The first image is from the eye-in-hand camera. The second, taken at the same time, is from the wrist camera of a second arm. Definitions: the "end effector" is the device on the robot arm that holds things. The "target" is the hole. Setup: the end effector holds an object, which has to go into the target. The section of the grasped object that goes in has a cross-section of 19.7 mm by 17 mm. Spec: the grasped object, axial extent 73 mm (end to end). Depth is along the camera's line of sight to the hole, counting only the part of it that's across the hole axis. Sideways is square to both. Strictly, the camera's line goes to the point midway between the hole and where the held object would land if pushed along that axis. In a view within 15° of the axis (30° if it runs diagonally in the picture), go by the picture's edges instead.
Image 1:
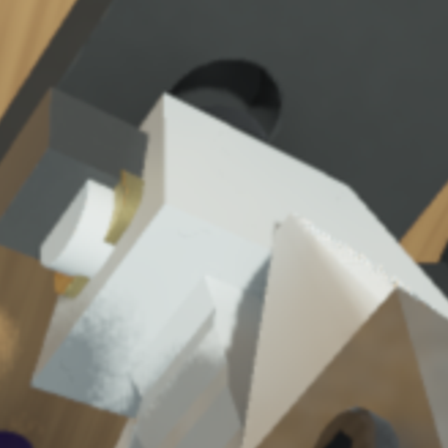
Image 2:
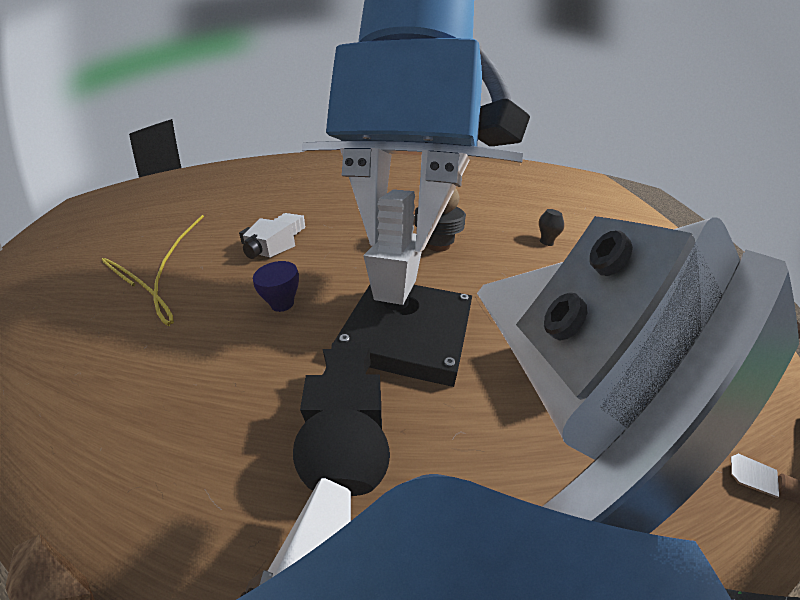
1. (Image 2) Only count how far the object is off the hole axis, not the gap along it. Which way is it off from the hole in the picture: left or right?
Left

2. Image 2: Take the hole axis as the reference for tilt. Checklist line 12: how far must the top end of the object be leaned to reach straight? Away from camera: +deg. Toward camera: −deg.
-6.7°

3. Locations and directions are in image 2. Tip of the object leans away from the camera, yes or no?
No

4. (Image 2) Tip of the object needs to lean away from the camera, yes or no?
Yes
